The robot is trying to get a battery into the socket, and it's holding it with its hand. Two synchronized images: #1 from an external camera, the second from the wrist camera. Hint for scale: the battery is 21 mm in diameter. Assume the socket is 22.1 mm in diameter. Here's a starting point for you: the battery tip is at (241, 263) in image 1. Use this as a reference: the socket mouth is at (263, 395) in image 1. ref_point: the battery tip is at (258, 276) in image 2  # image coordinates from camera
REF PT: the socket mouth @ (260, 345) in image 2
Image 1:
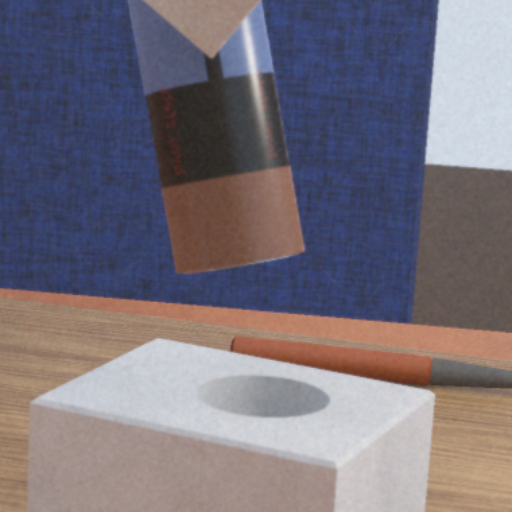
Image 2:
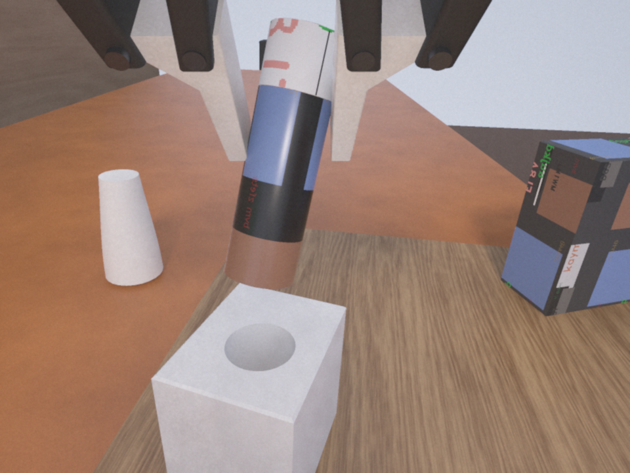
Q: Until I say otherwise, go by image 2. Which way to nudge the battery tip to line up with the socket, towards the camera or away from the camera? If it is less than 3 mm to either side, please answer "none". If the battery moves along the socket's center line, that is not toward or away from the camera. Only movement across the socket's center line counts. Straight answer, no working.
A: Towards
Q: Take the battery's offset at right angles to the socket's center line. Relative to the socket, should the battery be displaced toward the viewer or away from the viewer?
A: Toward the viewer
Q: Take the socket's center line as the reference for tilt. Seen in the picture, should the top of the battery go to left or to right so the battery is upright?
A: left
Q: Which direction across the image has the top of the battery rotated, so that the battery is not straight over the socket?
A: Right
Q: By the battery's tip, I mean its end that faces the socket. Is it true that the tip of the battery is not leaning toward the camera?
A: No
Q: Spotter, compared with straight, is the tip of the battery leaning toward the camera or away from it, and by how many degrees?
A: Toward the camera, 13°
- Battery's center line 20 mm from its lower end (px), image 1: (219, 140)
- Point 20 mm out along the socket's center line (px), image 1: (270, 278)
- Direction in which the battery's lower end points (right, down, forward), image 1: [0.17, 0.98, 0.07]
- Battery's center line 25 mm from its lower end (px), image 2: (275, 195)
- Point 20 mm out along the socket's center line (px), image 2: (259, 292)
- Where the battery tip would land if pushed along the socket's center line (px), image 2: (259, 335)
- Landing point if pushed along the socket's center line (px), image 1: (233, 394)
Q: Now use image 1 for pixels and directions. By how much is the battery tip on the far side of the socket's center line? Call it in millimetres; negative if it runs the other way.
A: -0.2
